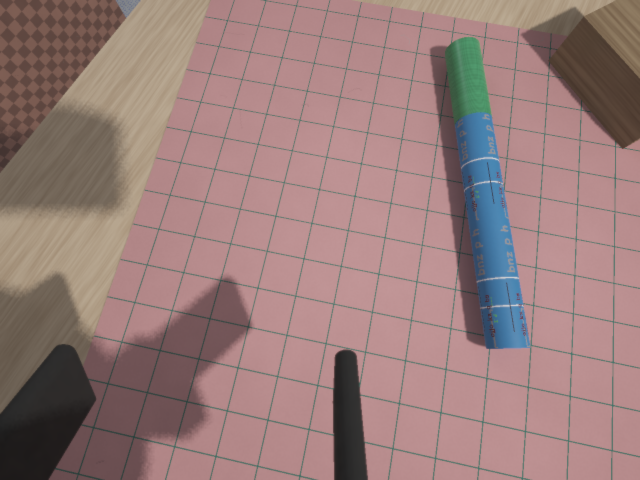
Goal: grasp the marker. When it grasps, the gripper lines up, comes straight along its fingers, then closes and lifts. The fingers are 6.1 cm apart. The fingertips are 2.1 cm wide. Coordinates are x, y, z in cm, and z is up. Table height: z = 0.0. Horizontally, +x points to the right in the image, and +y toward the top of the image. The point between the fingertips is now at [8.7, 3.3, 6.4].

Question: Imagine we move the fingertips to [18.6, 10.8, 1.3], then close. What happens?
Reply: It's held firmly, and lifts cleanly.

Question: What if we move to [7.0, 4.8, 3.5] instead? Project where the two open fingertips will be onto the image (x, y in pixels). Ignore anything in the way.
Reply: [94, 320] and [278, 324]

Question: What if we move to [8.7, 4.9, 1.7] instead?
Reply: [168, 320] and [329, 323]
